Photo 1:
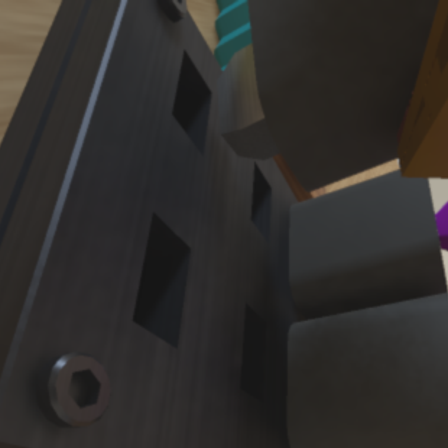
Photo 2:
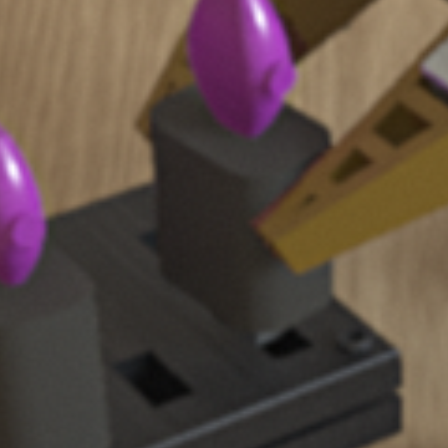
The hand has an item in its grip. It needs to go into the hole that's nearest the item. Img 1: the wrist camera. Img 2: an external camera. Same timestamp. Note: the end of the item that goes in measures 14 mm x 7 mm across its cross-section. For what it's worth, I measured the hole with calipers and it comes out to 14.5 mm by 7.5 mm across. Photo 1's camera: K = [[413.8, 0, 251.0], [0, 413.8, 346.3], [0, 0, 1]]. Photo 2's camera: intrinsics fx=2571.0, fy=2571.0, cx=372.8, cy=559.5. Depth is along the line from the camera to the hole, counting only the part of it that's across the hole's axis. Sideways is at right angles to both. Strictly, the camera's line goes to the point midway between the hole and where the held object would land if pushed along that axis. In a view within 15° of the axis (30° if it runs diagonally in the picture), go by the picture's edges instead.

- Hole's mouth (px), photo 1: [193, 102]
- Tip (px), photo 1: [227, 119]
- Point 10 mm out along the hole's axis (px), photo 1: [253, 71]
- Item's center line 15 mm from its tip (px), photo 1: [320, 71]
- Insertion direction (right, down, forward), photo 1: [-0.88, 0.16, 0.45]
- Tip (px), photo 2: [247, 326]
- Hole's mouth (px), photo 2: [272, 332]
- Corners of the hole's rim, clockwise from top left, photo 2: [229, 319], [268, 304], [315, 345], [275, 361]
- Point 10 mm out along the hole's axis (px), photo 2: [268, 280]
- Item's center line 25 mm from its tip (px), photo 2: [242, 195]
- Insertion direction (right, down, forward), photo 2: [0.02, 0.77, 0.64]
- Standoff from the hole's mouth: 3 mm
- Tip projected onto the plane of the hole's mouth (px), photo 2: [248, 341]
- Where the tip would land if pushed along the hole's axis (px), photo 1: [210, 126]
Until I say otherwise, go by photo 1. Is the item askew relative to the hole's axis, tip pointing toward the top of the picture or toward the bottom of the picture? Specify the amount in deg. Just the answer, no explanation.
Down, 1°
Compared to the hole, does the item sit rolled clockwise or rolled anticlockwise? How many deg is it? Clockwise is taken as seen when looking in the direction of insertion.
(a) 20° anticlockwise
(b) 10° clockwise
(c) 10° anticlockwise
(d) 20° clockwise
c
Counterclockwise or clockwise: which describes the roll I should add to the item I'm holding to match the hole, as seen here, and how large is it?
Clockwise, 10°.
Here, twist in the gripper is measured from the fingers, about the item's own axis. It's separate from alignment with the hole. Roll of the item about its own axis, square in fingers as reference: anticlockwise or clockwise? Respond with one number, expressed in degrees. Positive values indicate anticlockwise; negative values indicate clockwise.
10
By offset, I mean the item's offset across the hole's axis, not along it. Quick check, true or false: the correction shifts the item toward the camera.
True
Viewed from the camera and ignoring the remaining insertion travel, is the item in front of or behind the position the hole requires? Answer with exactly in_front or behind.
behind
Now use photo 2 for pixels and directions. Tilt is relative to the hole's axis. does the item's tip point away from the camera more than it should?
yes
